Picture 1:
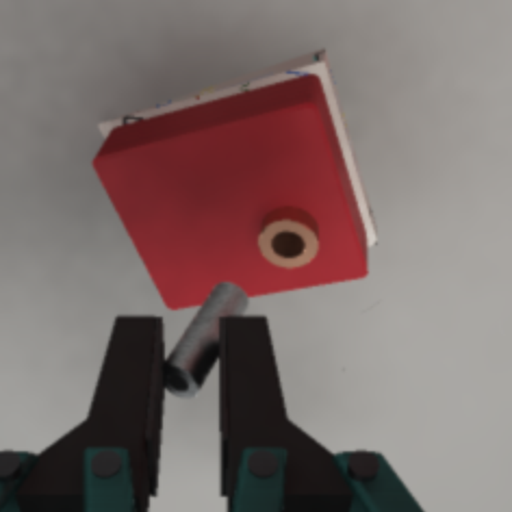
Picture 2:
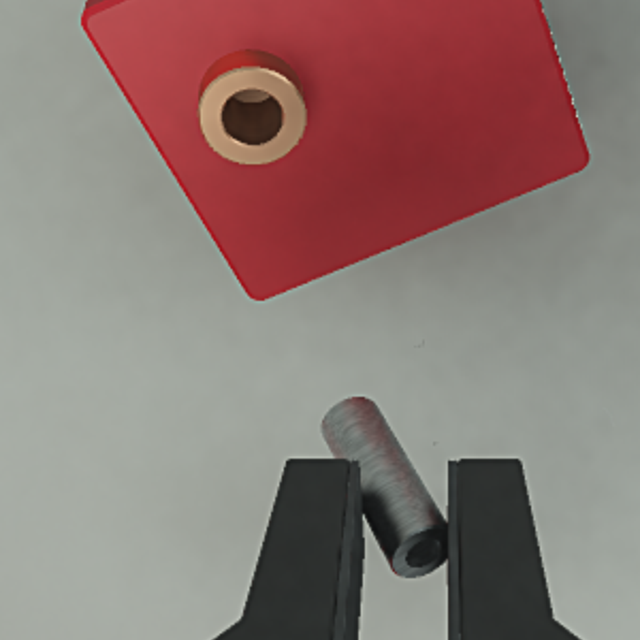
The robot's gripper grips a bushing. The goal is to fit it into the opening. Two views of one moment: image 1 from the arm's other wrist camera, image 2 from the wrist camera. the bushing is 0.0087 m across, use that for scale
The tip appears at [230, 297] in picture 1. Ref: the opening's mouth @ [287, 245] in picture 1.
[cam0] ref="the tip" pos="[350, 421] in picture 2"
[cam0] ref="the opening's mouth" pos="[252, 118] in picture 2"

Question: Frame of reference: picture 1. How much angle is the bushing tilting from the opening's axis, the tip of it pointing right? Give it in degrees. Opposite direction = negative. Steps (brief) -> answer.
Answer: Tip at [230, 297]
20 mm back along its center line: [191, 360]
If it were straight, that would be at [216, 366]
The difference has a component of 25.5 px left
At about 5.1 px/mm, that's 25.5 / 5.1 = 5.0 mm
Its rear end leans asin(5.0 / 20) = 14° that way, so its tip points right
Answer: 14
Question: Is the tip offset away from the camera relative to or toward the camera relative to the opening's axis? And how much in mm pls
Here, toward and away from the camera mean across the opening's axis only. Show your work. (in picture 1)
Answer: Picture 1: tip at [230, 297], opening at [287, 245]
Picture 2: tip at [350, 421], opening at [252, 118]
Let g be the gap along the axis, d the offset away from picture 1's camera, and s the offset to the right in picture 1
s ≈ -12.1 mm
In picture 1 it looks 12.9 mm out along the axis: 0.61 g + 0.79 d + 0.04 s = 12.9
In picture 2 it looks 41.9 mm out along the axis: 0.43 g - 0.9 d - 0.02 s = 41.9
Solving: g = 50.6 mm, d = -22.1 mm
Answer: toward, 22.1 mm
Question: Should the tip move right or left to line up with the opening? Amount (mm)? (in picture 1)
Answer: right, 12.1 mm
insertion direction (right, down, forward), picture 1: [0.16, -0.57, 0.80]
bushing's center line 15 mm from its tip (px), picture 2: [390, 492]
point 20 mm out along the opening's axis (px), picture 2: [255, 176]
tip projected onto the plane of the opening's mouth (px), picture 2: [324, 233]
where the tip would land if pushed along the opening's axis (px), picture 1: [256, 176]
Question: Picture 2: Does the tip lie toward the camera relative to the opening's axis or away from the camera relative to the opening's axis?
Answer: away
